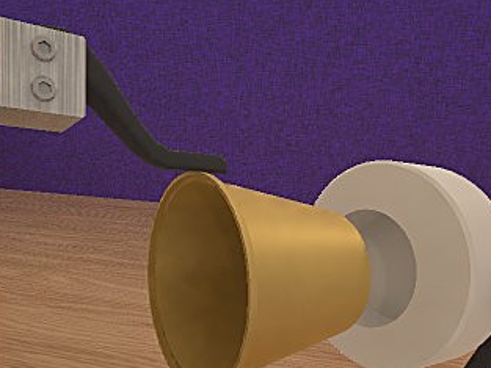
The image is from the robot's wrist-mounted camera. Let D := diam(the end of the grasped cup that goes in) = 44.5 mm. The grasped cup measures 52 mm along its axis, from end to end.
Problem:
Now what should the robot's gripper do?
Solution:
Shift the grasped cup 4.5 mm away from the camera. Then guide it straight in.
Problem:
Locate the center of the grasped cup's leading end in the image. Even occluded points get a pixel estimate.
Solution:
[320, 271]
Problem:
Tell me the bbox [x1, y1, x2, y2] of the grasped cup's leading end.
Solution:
[280, 209, 370, 335]
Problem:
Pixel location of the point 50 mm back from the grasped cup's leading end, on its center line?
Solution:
[195, 280]
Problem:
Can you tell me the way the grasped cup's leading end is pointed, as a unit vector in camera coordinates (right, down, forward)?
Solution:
[0.84, -0.01, 0.54]
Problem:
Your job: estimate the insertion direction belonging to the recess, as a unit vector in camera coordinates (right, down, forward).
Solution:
[0.84, -0.01, 0.54]
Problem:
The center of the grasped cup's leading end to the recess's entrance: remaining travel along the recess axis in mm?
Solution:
28.0 mm
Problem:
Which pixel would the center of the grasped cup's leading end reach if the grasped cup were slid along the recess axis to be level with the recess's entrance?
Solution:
[372, 268]
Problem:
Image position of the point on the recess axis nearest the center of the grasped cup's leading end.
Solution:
[311, 271]
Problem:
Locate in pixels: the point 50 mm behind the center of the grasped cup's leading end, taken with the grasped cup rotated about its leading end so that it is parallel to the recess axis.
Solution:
[195, 280]
